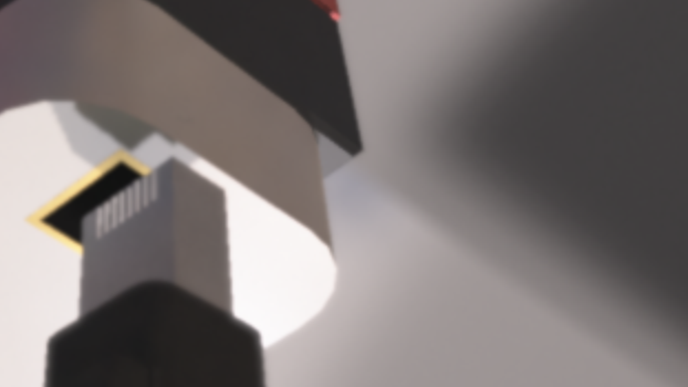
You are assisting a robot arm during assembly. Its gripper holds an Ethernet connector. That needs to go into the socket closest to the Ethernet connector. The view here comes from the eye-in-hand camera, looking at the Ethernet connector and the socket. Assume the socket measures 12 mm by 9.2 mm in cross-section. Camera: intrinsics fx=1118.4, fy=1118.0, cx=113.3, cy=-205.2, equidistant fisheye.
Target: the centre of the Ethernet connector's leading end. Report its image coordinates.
[153, 202]
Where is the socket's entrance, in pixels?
[105, 208]
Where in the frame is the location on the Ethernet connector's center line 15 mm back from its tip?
[154, 337]
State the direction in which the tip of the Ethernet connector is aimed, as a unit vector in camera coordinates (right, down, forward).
[0.02, -0.47, 0.88]
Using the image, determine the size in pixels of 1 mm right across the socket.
10.4
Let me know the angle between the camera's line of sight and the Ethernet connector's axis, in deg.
49 degrees
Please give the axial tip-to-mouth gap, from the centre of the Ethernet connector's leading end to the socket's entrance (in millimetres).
4 mm
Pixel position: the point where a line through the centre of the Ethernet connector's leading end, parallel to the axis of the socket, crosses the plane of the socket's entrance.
[154, 168]
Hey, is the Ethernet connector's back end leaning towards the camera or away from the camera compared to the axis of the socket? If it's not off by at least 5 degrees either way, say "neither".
neither
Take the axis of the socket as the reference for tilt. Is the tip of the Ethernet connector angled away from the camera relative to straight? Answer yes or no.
no
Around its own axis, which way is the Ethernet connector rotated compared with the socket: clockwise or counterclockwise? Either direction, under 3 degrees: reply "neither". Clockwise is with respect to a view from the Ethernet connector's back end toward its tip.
neither
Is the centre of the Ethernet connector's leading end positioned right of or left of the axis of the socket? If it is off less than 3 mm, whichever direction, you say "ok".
Right
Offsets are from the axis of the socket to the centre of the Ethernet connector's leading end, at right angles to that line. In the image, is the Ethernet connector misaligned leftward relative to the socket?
No
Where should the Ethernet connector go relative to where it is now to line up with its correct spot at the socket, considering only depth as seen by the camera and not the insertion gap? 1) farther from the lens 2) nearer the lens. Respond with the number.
1
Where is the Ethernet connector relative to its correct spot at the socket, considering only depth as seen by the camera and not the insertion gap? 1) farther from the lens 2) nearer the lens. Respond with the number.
2
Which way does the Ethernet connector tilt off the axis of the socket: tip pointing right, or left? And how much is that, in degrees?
Left, 1 degree
